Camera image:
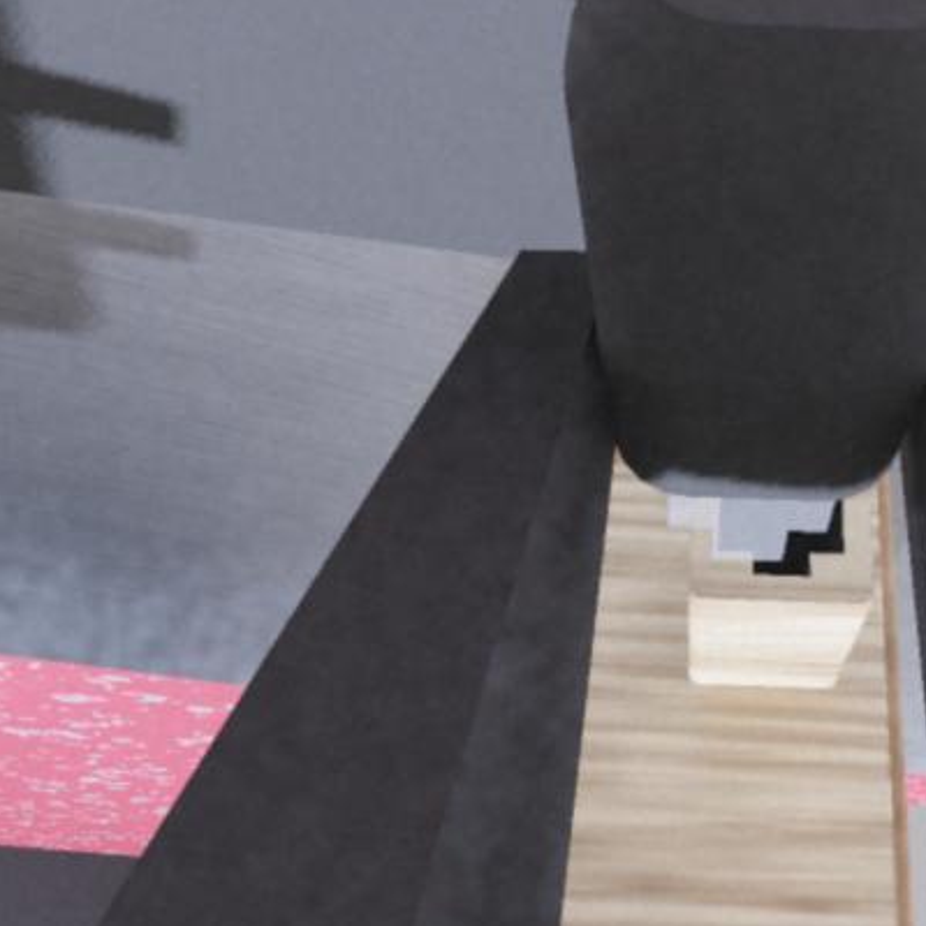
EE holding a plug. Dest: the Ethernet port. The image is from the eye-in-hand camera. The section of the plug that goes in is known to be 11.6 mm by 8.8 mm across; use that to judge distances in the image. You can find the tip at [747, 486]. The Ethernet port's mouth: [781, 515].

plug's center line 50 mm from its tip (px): [797, 34]
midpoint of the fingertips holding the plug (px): [760, 321]
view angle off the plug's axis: 20°

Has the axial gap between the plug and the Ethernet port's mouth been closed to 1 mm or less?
no
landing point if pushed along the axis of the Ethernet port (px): [736, 588]

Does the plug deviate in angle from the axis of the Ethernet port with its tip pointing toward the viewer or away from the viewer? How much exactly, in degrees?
0°

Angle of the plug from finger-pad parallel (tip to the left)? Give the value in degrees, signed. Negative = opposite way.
+1

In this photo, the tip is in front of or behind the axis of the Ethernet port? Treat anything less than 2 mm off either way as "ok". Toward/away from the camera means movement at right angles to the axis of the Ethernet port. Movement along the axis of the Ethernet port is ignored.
in front

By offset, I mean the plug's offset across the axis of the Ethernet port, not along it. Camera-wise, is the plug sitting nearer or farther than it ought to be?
nearer

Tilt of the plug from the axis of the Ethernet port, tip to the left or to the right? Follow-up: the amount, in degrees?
0°

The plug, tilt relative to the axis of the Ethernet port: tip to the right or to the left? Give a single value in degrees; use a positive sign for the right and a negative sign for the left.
0

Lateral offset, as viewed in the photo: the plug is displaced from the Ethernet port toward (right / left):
Left
